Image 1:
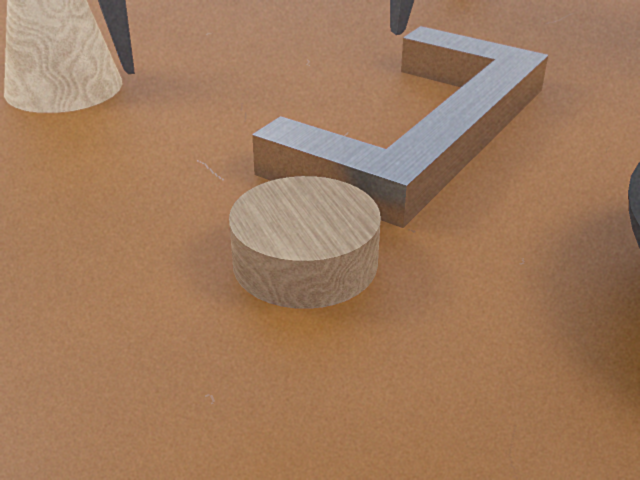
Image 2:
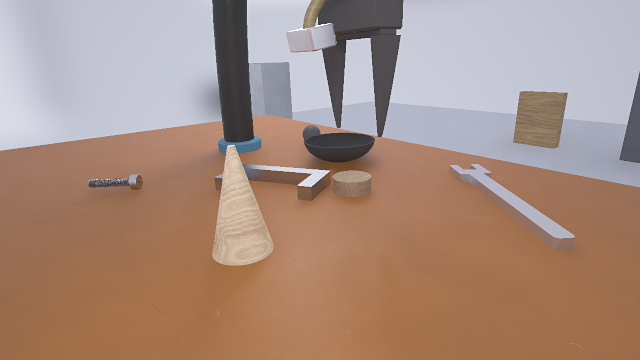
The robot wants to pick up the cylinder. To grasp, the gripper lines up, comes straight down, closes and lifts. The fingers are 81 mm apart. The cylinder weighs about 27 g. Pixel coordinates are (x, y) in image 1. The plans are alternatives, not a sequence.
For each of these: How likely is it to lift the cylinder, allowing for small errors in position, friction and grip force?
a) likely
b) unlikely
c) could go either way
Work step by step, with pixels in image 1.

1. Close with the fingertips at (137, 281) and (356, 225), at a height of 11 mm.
Way in: a finger hits the cylinder at (355, 201).
Answer: b

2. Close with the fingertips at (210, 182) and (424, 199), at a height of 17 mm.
Way in: clear.
The fingers overlap it by 3 mm from their tips.
They meet a corner or a slope.
That's too steep for friction to hold.
Answer: b

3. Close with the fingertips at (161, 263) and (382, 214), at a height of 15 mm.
Way in: clear.
The fingers overlap it by 6 mm from their tips.
Width at the pads: 52 mm
Once gripped, the pads press on it head-on.
Weight: about 27 g
Center of mass: (305, 238), 2 mm horizontally from the middle of where it's gripped
The pads can hold that.
Answer: a
